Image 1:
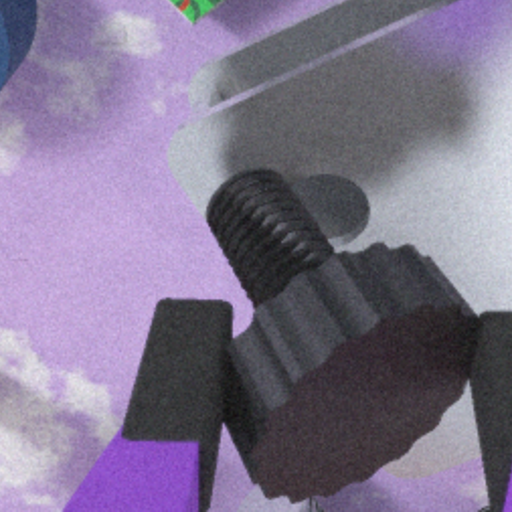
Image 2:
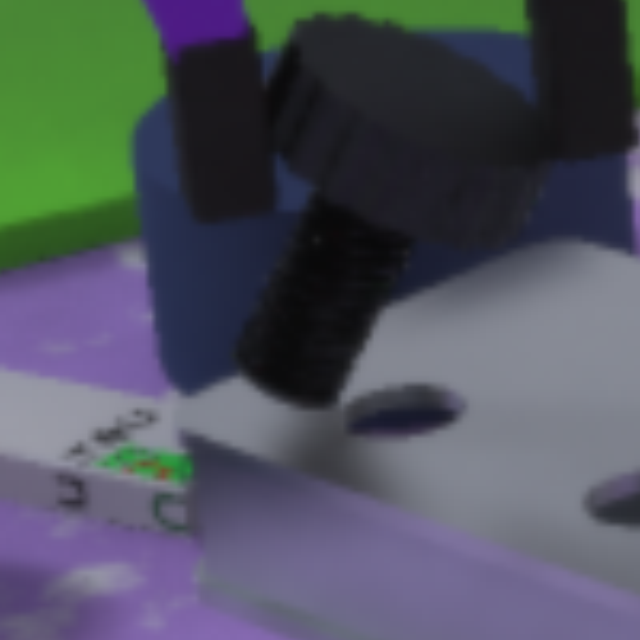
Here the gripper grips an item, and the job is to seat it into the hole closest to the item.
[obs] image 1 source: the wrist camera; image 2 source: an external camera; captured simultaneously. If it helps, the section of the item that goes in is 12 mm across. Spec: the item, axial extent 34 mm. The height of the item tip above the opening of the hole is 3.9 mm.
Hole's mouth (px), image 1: (325, 212)
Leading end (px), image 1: (245, 200)
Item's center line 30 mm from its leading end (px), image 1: (355, 374)
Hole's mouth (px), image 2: (402, 411)
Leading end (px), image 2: (283, 378)
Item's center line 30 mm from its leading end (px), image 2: (408, 126)
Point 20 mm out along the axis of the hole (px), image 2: (380, 226)
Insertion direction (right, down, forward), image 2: [0.06, 0.92, 0.39]
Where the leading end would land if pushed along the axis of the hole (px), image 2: (288, 414)
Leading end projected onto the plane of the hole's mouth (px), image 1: (248, 183)

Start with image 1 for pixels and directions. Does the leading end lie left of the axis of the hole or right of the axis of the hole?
Left

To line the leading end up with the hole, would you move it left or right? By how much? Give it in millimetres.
Right, 11 mm

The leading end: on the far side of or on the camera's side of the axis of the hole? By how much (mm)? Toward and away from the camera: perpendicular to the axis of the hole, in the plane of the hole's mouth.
Camera's side, 4 mm

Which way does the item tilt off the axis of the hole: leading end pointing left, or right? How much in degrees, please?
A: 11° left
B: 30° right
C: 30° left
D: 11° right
C

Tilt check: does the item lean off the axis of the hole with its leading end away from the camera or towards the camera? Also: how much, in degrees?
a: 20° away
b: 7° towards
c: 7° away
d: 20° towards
b

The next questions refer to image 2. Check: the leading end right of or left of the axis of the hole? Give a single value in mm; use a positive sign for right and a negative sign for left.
-11

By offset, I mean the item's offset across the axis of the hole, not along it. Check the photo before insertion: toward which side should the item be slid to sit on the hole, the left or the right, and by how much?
The right, 11 mm
